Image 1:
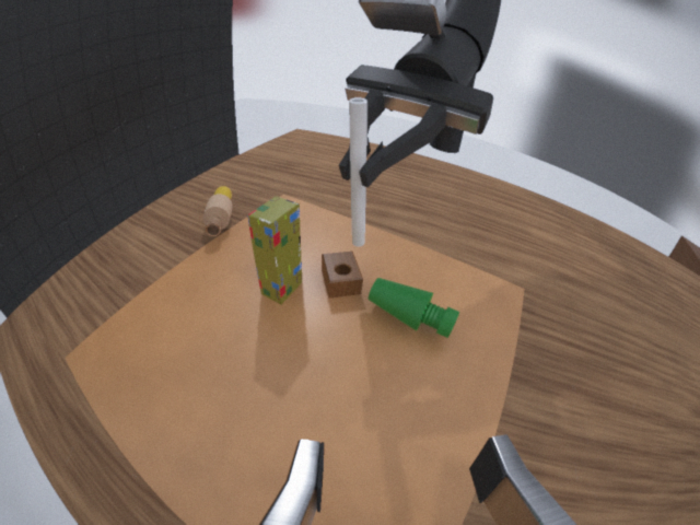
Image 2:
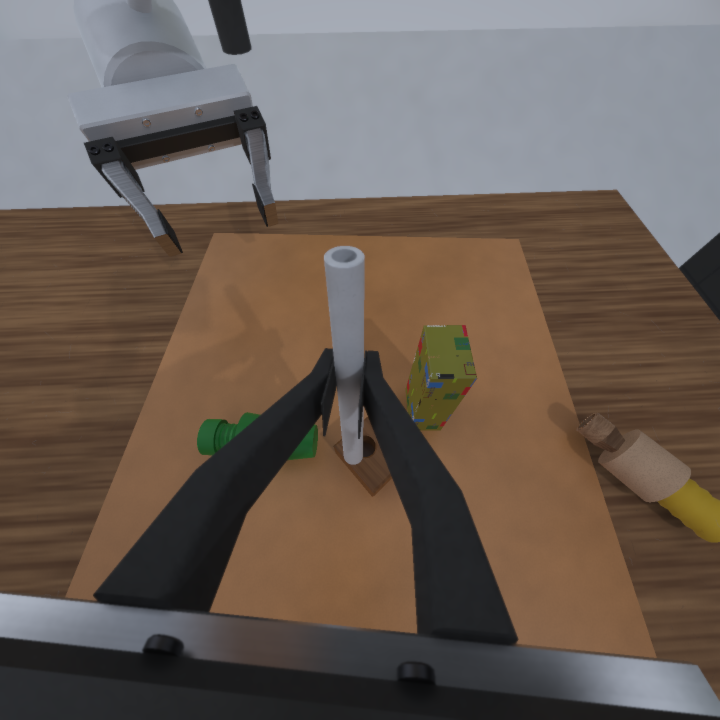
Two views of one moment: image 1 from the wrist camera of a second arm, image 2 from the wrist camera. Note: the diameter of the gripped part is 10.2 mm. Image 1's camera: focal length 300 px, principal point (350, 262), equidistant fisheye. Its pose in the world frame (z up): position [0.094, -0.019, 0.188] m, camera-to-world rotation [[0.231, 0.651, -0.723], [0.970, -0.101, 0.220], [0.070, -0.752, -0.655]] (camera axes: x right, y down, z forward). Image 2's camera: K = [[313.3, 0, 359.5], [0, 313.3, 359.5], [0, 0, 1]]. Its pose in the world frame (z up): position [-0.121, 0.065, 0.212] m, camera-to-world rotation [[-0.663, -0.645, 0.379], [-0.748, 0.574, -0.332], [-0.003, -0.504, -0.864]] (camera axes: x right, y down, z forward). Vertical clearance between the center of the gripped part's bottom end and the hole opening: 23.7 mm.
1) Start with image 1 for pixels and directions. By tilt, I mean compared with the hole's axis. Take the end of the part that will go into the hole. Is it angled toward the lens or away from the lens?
Away from the lens
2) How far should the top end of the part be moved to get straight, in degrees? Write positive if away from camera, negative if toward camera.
+10°
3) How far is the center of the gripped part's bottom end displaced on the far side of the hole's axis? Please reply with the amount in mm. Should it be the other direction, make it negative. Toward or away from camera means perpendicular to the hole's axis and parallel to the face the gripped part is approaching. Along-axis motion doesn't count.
+7.7
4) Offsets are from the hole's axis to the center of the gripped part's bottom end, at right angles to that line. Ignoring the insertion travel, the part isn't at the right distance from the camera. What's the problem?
It's too far from the camera.
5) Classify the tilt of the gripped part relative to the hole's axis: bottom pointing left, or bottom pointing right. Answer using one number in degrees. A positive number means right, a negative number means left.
+5
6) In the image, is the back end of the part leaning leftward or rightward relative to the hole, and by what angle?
Leftward, 5°
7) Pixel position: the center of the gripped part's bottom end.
(358, 242)
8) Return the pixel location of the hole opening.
(342, 269)
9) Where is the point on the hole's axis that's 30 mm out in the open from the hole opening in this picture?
(344, 240)
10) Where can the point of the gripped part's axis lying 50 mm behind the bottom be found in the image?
(358, 192)
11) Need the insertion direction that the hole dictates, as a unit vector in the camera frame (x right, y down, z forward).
[-0.07, 0.75, 0.66]
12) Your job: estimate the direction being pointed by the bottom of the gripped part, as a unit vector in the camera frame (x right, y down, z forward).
[0.02, 0.63, 0.77]
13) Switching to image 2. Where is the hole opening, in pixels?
(365, 445)
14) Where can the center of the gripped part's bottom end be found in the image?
(353, 455)
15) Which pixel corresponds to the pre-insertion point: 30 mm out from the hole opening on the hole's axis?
(365, 430)
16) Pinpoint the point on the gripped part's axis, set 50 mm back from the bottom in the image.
(350, 402)
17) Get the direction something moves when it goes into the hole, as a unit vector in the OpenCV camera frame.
[0.00, 0.50, 0.86]
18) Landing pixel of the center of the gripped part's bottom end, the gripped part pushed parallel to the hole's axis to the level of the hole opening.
(354, 464)
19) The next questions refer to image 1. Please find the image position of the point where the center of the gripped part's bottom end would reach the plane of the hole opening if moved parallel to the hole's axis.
(355, 264)
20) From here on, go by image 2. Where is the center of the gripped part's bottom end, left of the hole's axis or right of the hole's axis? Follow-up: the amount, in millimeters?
left, 6.5 mm
